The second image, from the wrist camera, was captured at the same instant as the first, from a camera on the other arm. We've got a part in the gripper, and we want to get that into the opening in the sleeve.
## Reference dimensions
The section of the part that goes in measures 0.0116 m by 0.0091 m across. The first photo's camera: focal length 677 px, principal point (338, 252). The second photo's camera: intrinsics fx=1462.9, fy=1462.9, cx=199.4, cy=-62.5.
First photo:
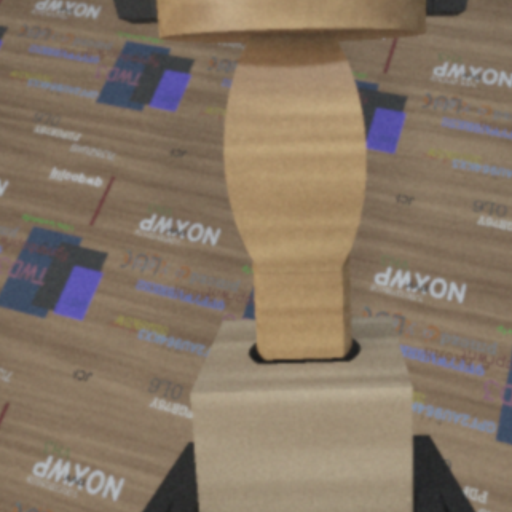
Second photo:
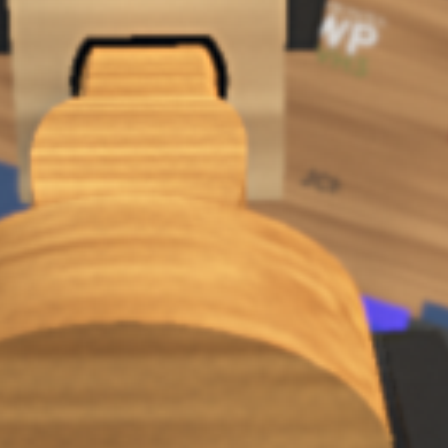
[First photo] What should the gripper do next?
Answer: It's lined up and straight, so push it straight in.

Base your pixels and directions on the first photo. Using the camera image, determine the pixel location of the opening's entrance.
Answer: (304, 349)

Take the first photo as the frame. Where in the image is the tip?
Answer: (304, 348)

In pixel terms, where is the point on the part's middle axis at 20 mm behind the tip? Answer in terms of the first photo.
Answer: (299, 186)

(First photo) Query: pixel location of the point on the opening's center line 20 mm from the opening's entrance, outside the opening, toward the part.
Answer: (298, 187)

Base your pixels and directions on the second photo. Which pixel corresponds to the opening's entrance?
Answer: (149, 82)

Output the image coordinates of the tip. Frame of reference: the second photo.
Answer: (149, 80)

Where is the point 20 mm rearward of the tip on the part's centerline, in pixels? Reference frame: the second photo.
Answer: (143, 196)

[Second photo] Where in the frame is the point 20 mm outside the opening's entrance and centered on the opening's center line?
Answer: (143, 197)

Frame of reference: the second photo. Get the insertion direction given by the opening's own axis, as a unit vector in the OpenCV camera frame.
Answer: [-0.01, -0.34, 0.94]

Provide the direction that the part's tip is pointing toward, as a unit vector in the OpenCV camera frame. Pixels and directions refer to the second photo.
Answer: [-0.01, -0.34, 0.94]

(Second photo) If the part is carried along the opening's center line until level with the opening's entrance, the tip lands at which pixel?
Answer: (149, 80)

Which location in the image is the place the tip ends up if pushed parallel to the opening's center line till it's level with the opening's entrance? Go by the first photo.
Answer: (304, 349)
